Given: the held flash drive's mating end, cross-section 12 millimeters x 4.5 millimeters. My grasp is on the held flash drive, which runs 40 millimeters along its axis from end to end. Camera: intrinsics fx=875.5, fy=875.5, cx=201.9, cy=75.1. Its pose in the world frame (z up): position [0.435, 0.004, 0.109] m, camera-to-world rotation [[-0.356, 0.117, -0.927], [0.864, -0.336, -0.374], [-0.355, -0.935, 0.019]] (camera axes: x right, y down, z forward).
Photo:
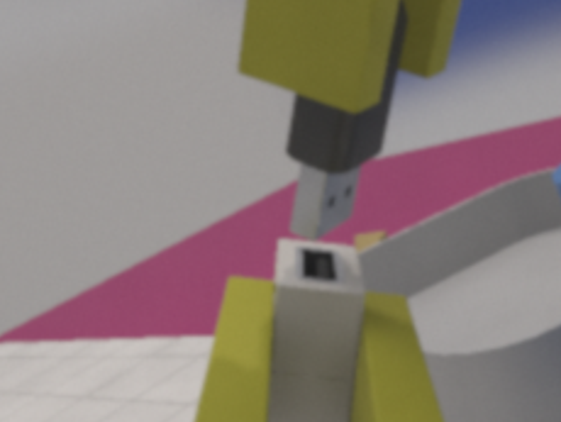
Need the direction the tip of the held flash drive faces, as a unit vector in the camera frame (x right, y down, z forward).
[-0.12, 0.94, 0.31]
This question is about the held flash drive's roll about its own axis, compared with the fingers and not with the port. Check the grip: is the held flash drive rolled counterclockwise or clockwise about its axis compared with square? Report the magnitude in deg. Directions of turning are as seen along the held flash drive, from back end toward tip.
0°
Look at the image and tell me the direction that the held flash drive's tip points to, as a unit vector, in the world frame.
[-0.14, -0.54, -0.83]
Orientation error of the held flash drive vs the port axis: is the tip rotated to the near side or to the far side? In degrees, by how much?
far side, 9°
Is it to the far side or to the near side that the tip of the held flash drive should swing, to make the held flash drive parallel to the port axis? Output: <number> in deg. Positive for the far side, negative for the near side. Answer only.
-9
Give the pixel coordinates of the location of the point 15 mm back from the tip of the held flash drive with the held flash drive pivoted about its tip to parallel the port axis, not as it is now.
(330, 130)
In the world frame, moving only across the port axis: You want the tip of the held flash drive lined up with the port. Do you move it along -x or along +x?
+x
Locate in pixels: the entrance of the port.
(318, 264)
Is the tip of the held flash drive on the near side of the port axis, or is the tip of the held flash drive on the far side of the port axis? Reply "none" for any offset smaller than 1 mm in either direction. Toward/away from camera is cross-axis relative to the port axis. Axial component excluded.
far side
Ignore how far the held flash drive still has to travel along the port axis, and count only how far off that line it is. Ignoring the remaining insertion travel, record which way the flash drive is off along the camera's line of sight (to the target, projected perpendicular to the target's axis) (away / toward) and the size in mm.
Away, 3 mm
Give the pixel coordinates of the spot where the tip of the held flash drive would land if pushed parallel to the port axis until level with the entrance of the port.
(317, 257)
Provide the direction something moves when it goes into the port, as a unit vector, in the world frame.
[0.00, -0.45, -0.89]
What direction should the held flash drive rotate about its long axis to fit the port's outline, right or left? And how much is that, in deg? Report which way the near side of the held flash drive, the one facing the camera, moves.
right, 30°
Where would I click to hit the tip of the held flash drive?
(321, 224)
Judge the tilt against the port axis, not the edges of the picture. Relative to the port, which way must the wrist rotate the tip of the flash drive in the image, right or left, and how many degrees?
Right, 4 degrees
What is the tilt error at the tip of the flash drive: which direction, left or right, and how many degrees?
Left, 4°
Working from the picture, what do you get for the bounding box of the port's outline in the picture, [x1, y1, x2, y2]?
[301, 248, 337, 281]
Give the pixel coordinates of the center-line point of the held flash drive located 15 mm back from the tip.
(337, 135)
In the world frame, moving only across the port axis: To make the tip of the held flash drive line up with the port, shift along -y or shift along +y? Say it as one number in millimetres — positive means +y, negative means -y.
1
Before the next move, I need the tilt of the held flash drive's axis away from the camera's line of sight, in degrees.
63°
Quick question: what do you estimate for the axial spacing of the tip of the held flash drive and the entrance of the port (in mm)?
5 mm
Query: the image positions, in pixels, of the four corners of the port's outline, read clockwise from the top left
(301, 248), (333, 252), (337, 281), (302, 277)
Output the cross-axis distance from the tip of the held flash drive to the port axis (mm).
3 mm
